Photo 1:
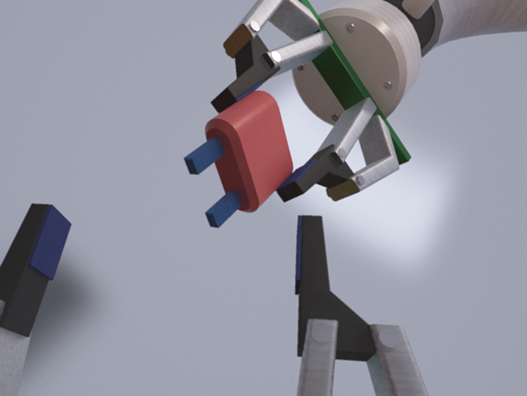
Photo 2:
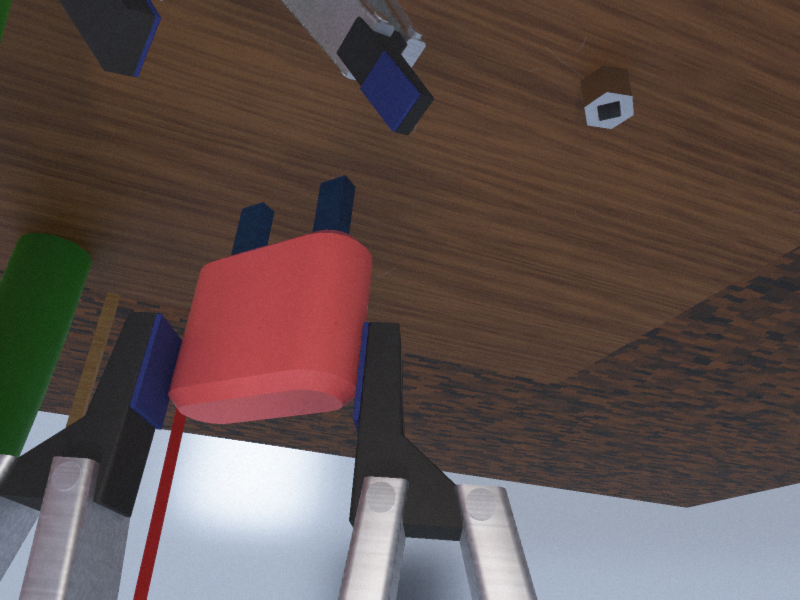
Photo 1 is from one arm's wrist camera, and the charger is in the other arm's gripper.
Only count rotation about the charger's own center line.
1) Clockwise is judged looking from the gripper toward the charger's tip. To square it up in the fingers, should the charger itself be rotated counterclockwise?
No
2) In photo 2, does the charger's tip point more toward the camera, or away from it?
Away
